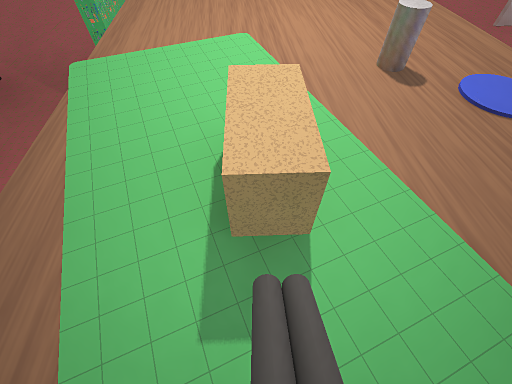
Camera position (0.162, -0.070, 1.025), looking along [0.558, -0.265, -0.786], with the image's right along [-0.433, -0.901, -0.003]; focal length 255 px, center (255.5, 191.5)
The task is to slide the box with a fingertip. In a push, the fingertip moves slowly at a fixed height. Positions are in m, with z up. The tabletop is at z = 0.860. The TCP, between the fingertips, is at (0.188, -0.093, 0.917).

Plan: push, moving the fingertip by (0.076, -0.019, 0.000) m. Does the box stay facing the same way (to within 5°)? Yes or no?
No

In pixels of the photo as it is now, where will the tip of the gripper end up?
(247, 158)

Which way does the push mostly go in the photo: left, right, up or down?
up
